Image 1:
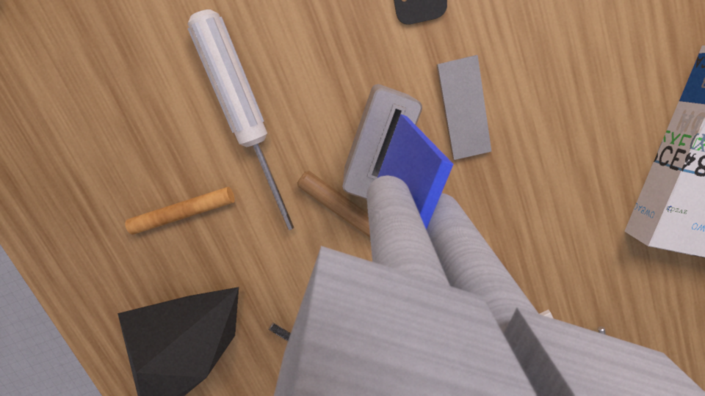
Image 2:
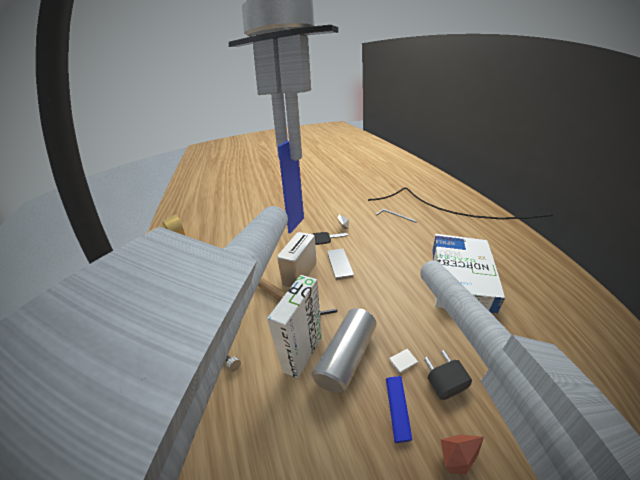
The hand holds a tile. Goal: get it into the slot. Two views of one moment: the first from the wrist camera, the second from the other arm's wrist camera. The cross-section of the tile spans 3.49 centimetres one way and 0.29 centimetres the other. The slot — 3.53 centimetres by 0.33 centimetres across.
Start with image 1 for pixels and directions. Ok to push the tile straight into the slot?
Yes. It's lined up and straight, so slide it straight in.
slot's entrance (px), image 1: (386, 143)
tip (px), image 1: (390, 152)
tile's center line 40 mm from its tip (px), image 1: (398, 173)
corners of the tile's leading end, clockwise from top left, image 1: (400, 113), (406, 116), (379, 188), (373, 186)
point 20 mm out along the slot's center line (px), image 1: (389, 151)
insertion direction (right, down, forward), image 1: [-0.01, -0.30, 0.95]
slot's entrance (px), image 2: (298, 242)
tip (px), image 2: (296, 225)
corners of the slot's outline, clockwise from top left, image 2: (303, 234), (306, 235), (292, 251), (290, 250)
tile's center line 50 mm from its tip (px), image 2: (292, 185)
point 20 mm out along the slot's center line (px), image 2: (296, 228)
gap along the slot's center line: 23.2 mm
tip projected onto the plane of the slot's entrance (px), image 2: (298, 242)
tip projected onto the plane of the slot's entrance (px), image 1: (386, 143)
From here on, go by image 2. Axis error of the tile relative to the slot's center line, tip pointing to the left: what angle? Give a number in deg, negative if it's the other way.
0
